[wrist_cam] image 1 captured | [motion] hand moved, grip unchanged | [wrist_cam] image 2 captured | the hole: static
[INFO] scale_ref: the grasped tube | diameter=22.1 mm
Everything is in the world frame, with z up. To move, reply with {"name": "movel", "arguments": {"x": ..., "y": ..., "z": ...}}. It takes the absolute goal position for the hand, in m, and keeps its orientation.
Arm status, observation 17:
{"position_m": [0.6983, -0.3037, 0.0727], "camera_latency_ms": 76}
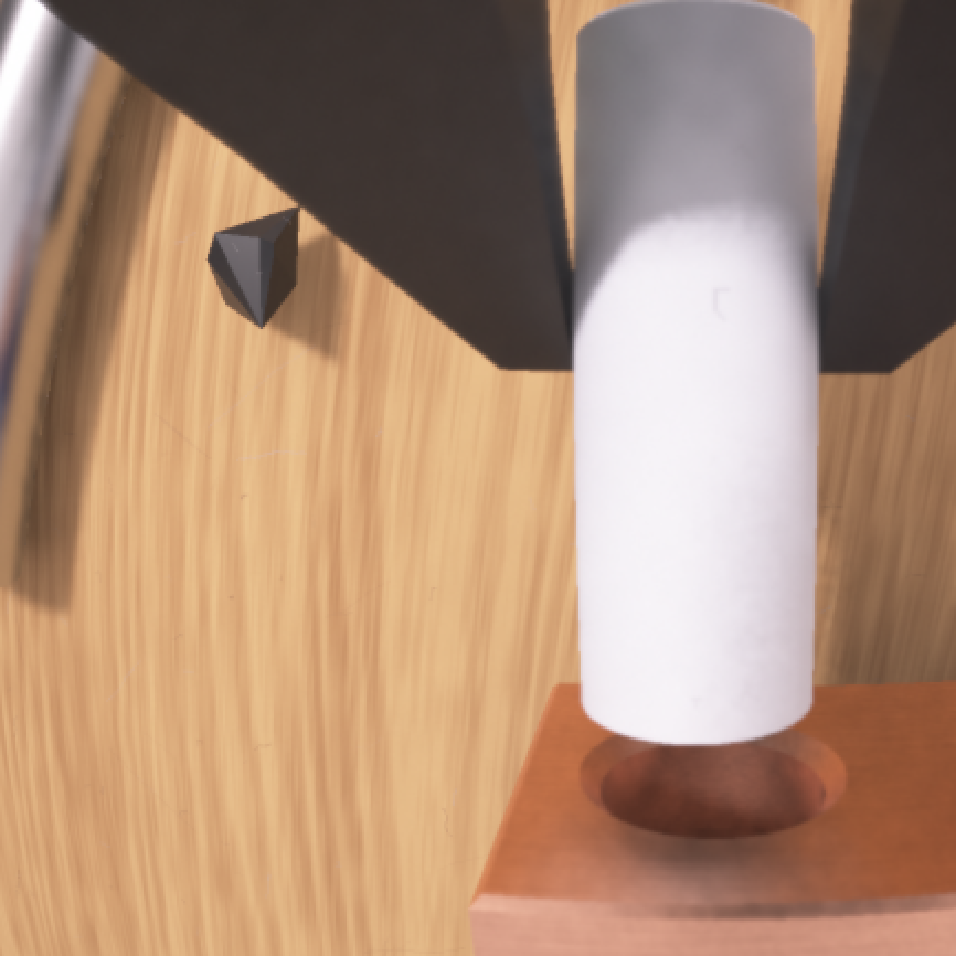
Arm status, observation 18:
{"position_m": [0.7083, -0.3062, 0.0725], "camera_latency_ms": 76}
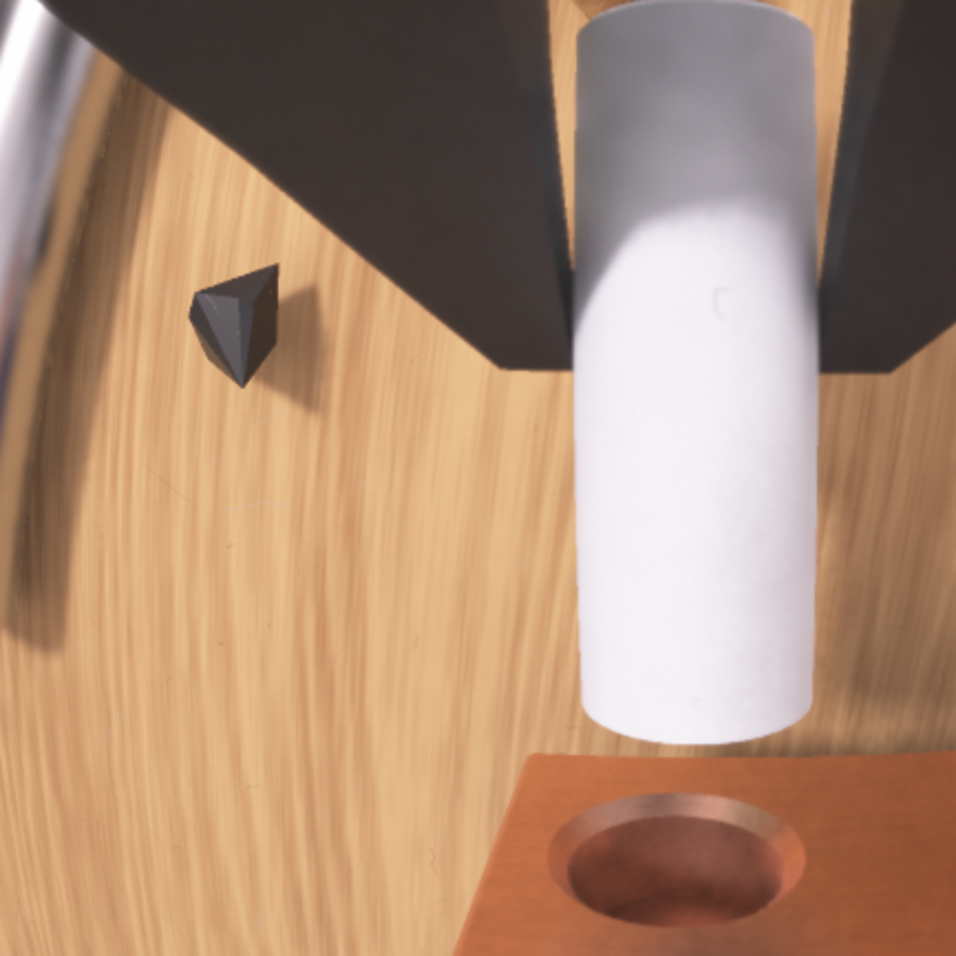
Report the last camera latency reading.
76 ms
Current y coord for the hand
-0.3062
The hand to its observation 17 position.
{"name": "movel", "arguments": {"x": 0.6983, "y": -0.3037, "z": 0.0727}}
